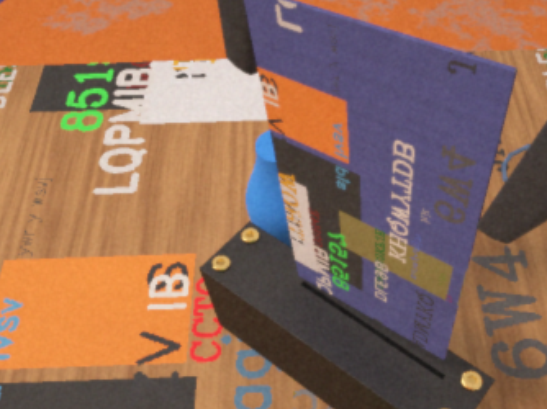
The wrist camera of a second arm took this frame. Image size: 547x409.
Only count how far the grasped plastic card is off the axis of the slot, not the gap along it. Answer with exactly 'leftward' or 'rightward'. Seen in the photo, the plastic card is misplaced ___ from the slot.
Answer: leftward

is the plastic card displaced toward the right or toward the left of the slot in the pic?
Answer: toward the left

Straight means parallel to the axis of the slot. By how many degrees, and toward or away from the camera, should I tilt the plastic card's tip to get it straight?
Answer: 3.3 degrees, away from the camera.

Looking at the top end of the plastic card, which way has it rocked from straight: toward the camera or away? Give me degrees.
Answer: Away from the camera, 3.3°

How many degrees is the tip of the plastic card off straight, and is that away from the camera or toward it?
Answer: 3.3°, toward the camera

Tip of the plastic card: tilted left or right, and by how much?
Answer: Right by 5.8°

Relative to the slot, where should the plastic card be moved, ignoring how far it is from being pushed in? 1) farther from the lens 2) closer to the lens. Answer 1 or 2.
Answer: 2
